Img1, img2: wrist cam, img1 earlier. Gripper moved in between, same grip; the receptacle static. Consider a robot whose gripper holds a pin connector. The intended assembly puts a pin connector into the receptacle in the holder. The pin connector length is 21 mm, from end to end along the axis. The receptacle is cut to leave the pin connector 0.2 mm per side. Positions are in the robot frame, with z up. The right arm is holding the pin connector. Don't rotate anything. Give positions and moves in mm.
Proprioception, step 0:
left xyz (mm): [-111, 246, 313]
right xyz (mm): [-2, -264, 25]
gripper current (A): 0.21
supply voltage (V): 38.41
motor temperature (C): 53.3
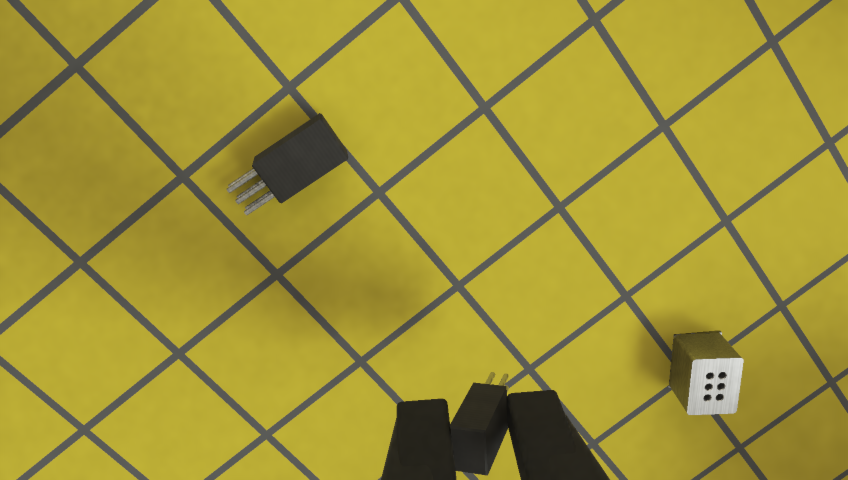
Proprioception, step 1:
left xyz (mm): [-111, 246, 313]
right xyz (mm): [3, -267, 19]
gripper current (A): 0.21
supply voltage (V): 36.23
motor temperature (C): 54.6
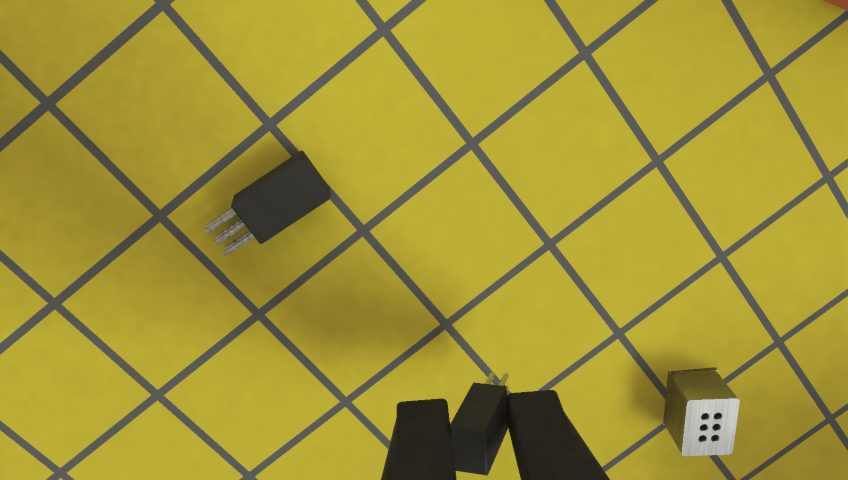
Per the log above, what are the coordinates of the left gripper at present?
[-111, 246, 313]
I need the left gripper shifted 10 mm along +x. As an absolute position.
[-101, 246, 313]
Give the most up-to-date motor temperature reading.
54.6 C
